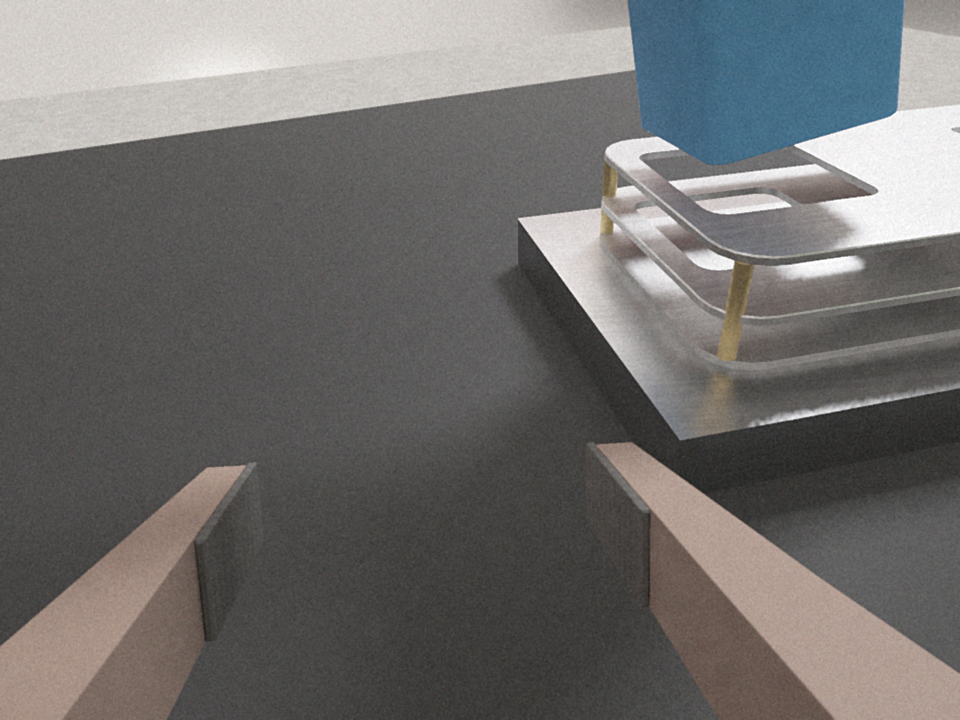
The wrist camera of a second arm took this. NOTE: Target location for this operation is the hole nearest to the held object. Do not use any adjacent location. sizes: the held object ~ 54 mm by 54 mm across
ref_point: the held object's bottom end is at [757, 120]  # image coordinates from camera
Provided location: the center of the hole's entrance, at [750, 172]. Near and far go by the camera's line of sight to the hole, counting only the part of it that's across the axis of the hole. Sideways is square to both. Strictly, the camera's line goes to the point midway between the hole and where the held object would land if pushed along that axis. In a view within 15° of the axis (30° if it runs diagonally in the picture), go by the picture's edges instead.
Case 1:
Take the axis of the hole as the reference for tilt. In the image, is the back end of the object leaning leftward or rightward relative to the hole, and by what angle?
Leftward, 11°

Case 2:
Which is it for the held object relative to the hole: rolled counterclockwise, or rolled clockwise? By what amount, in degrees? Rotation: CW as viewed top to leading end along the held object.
3° clockwise

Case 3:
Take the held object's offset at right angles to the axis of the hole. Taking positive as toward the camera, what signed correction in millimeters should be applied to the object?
-7.1 mm

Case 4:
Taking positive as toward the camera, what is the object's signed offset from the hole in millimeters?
+7.1 mm

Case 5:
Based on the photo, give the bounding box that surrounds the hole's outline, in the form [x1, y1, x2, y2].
[632, 138, 888, 216]

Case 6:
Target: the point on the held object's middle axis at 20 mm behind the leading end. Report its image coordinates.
[755, 48]

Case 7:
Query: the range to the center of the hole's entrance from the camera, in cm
25.2 cm

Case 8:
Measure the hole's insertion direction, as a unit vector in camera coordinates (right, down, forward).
[0.03, 0.83, 0.56]

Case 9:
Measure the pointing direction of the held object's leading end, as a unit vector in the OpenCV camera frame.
[0.22, 0.83, 0.51]

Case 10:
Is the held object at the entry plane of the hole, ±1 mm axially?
No

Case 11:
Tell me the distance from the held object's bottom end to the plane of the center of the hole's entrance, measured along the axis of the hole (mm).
17.9

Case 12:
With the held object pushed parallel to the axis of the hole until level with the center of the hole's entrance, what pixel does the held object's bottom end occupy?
[747, 180]
